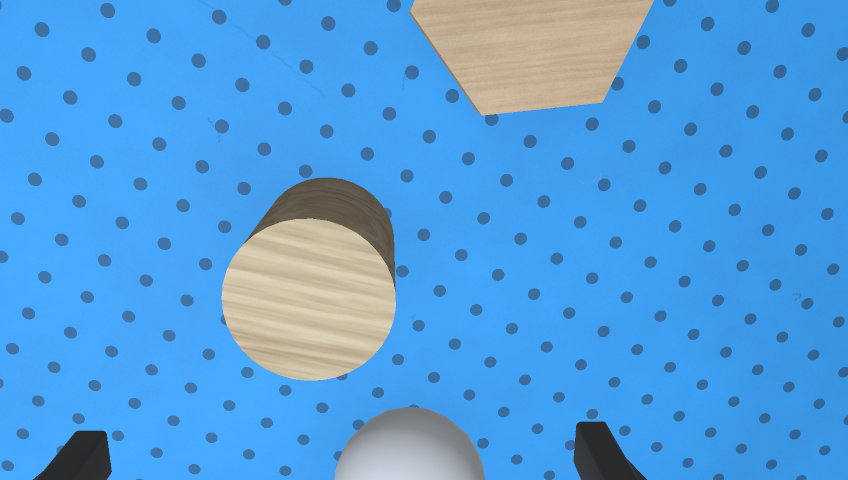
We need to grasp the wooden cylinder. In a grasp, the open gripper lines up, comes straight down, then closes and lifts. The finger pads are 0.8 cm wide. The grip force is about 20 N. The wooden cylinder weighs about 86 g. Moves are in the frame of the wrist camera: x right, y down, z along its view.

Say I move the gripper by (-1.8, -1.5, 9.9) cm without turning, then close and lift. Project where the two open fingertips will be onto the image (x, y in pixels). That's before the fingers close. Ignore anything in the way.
(187, 324) and (467, 321)

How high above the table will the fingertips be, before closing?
2.7 cm

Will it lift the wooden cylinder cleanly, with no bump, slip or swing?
No
